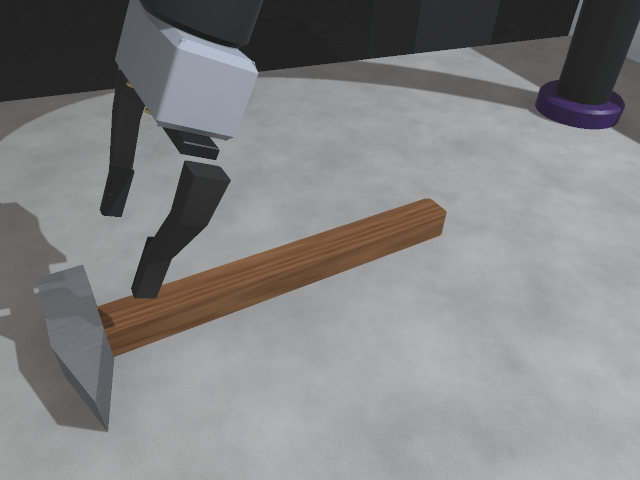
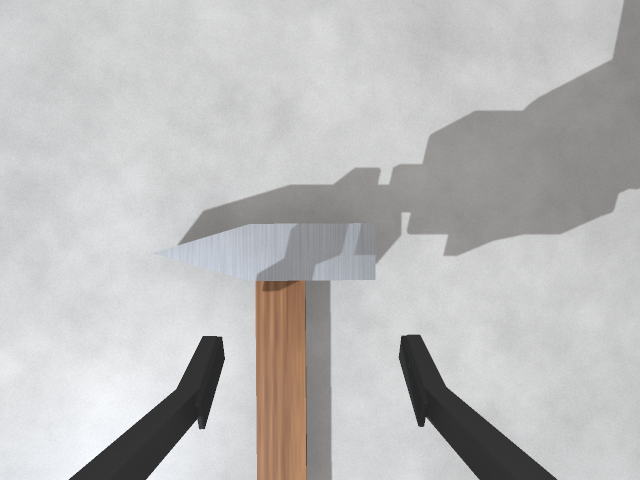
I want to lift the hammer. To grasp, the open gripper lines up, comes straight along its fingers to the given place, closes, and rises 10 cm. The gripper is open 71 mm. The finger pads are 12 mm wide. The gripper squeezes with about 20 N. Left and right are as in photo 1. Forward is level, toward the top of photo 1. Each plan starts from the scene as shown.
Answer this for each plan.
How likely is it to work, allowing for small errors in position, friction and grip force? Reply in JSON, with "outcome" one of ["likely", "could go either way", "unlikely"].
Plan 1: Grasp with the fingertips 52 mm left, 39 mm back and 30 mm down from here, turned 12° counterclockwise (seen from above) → {"outcome": "unlikely"}
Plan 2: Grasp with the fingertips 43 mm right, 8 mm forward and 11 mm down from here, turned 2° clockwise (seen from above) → {"outcome": "unlikely"}
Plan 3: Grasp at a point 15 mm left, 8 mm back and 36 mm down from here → {"outcome": "likely"}
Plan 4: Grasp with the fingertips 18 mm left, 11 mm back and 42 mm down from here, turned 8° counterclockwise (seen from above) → {"outcome": "likely"}
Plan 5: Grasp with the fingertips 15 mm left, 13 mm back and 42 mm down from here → {"outcome": "could go either way"}
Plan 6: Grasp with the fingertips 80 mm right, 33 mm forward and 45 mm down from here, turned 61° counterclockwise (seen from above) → {"outcome": "unlikely"}
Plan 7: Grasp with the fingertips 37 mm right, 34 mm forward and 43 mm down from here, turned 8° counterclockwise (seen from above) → {"outcome": "unlikely"}
